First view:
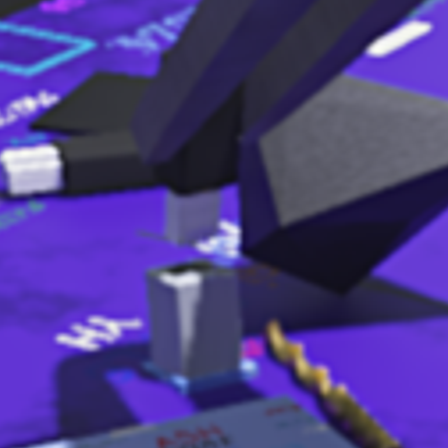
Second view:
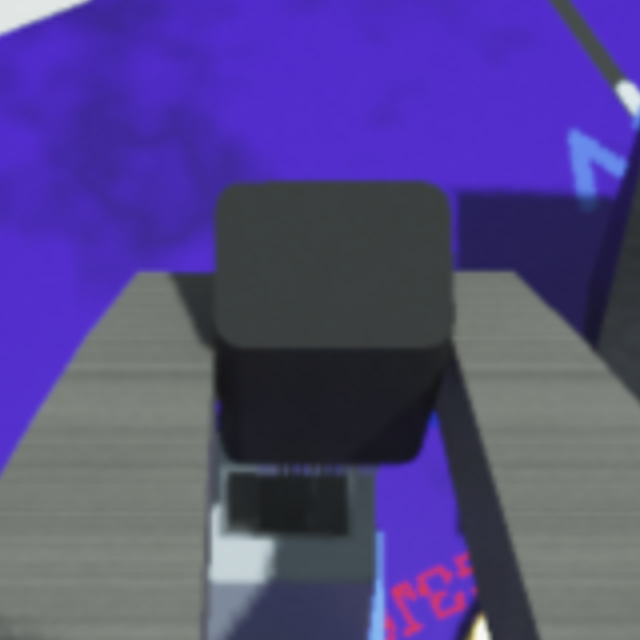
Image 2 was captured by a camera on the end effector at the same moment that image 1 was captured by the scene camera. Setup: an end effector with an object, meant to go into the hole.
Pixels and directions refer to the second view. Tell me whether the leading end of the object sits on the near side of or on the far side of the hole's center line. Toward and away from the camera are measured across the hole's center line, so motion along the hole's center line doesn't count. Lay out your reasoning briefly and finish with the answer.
The second view: tip at (316, 441), hole at (286, 503)
The first view: tip at (191, 237), hole at (190, 269)
Let g be the gap along the axis, d the offset away from the second view's camera, and s the offset to the right in the second view
s ≈ 2.6 mm
In the second view it looks 5.9 mm out along the axis: 0.5 g + 0.86 d - 0.01 s = 5.9
In the first view it looks 7.7 mm out along the axis: 0.96 g + 0.24 d + 0.12 s = 7.7
Solving: g = 7.0 mm, d = 2.8 mm
So: Far side
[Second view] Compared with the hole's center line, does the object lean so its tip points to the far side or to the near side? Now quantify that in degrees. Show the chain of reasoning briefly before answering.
If it were straight, the object would be seen about 32° from end-on
It's seen about 16° from end-on
Its tail end leans 32 - 16 = 16° to the near side, so its tip points to the far side
So: Far side, 16°
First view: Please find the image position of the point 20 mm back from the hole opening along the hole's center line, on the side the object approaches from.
(183, 187)
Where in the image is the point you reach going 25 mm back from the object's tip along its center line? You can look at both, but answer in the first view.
(197, 142)
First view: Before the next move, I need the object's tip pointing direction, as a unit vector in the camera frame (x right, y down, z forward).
[-0.12, 0.77, 0.63]
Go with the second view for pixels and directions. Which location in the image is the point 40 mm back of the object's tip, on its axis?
(330, 296)
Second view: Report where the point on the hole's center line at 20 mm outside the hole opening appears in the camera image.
(290, 389)
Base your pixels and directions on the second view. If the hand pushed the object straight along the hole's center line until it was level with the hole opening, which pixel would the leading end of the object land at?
(314, 479)
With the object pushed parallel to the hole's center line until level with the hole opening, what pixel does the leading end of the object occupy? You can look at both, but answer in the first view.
(194, 265)
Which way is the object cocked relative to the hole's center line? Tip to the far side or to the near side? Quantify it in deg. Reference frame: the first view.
Far side, 14°
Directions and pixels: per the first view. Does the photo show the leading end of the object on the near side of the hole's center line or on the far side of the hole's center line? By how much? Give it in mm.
Far side, 3.7 mm
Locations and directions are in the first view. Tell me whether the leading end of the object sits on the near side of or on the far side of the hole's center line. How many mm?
Far side, 3.7 mm
